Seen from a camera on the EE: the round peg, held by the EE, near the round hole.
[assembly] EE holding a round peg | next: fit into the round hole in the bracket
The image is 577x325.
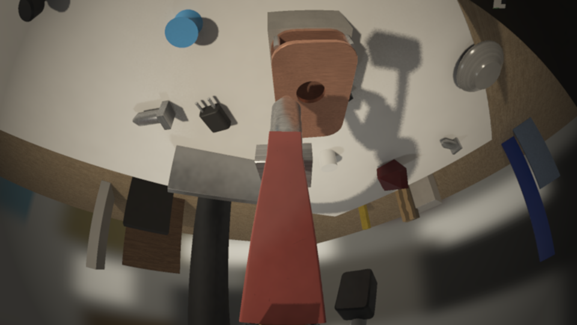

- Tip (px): (286, 98)
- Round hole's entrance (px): (310, 92)
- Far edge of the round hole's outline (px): (312, 102)
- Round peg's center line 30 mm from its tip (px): (286, 128)
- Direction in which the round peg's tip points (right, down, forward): [0.00, -0.83, 0.56]
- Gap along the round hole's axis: 24 mm
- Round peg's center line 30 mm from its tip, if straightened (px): (289, 130)
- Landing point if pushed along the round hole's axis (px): (284, 79)
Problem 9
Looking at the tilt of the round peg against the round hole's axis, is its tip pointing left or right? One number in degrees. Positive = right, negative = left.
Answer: +3.9
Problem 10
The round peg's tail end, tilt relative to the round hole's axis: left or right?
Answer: Left
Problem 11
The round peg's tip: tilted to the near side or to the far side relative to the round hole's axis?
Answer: Far side
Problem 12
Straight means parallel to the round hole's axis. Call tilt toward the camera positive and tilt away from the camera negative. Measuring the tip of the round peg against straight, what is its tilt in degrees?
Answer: -4.6°
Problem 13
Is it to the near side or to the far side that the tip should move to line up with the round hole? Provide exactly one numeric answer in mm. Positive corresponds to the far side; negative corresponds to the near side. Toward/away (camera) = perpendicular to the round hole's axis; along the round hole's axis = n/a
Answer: +19
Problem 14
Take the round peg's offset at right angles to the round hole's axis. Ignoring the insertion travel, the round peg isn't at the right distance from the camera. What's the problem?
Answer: It's too close to the camera.
